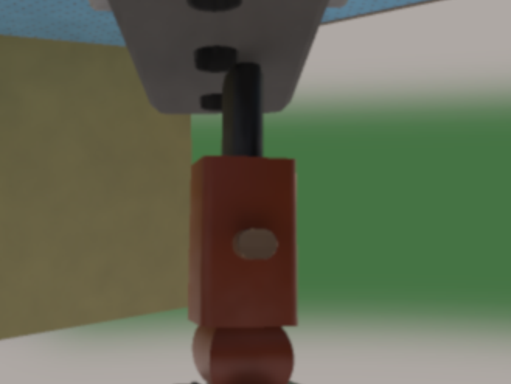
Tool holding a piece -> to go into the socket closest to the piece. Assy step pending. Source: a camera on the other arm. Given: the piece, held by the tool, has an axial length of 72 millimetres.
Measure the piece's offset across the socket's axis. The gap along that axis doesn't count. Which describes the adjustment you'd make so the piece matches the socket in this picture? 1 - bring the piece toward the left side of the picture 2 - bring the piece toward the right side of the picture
1

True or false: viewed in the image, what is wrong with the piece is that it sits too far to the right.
True

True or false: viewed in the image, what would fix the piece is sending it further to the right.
False

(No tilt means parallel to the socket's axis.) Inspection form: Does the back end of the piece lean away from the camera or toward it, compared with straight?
The back end leans 1.6° away from the camera.

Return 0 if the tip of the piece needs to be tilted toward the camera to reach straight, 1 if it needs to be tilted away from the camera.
1

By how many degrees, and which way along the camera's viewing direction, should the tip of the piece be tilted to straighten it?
1.6° away from the camera

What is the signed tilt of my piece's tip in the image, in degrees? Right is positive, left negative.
1.5°
